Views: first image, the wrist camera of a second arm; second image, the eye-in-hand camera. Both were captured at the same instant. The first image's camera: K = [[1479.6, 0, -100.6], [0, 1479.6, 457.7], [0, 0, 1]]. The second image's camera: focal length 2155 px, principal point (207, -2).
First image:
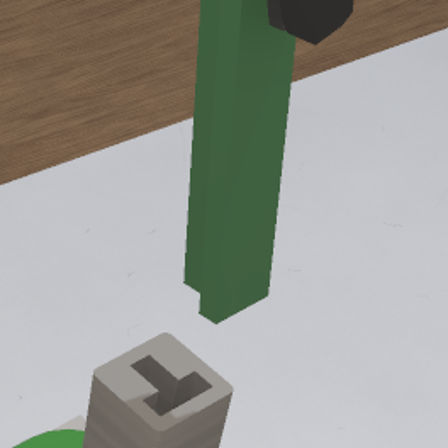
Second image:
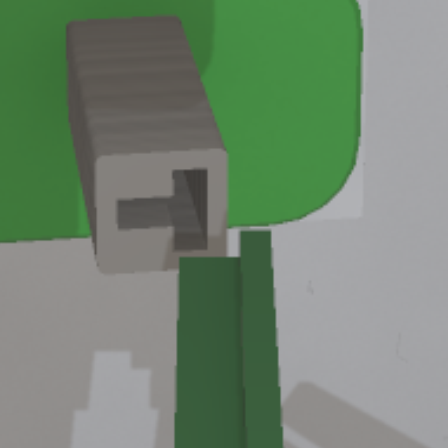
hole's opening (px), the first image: (163, 380)
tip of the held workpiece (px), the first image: (216, 296)
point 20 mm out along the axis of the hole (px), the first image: (189, 247)
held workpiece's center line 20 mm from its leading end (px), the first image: (229, 131)
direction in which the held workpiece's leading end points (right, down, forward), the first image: [0.08, 0.74, 0.67]
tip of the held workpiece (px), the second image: (224, 268)
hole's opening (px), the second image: (162, 212)
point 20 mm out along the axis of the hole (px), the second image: (192, 322)
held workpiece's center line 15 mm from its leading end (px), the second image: (226, 362)
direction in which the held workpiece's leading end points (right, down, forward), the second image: [0.00, -0.36, 0.93]
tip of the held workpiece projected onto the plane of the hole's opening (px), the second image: (200, 191)
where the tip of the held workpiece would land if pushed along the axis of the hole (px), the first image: (195, 391)
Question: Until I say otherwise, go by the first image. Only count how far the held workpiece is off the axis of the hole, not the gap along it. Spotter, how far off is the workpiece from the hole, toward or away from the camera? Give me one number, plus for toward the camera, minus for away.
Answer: +1 mm
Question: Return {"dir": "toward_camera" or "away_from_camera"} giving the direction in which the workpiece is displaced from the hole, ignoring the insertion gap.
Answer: {"dir": "toward_camera"}
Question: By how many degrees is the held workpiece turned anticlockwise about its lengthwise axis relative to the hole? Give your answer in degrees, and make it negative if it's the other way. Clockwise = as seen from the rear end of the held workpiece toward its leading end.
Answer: 0
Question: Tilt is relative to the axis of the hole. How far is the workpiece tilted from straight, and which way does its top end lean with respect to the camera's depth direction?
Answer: 5 degrees, top end away from the camera
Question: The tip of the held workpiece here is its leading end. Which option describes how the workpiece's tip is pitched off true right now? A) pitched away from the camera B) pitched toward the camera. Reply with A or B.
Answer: B
